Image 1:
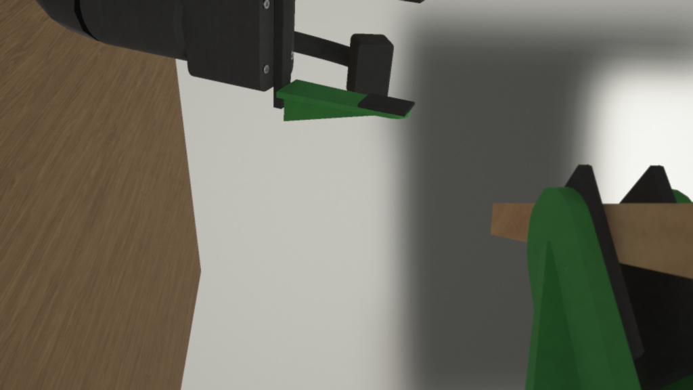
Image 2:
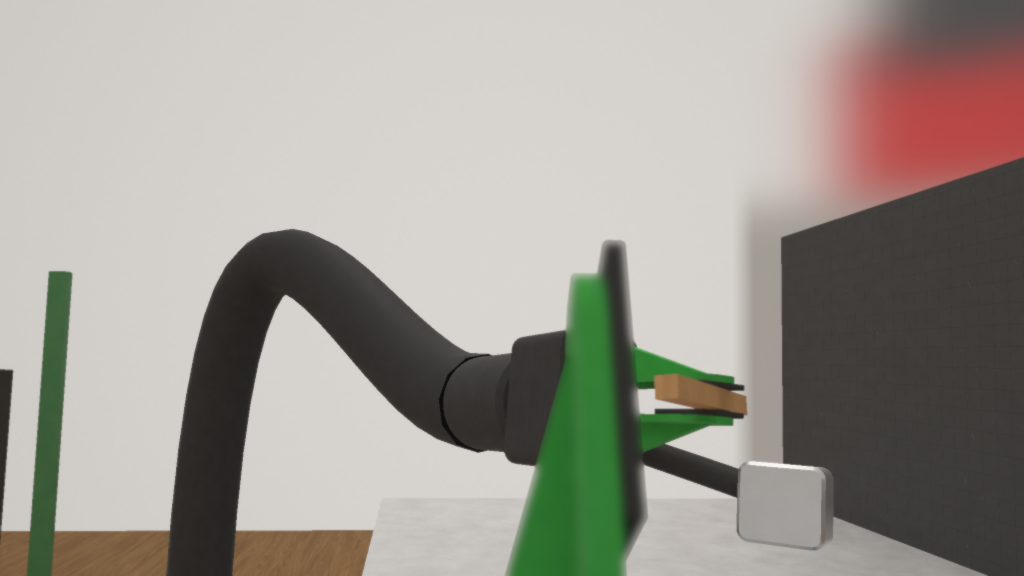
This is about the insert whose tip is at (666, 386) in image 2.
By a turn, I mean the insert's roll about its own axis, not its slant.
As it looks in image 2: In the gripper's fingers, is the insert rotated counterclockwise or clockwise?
Counterclockwise

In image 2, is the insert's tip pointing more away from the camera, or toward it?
Toward
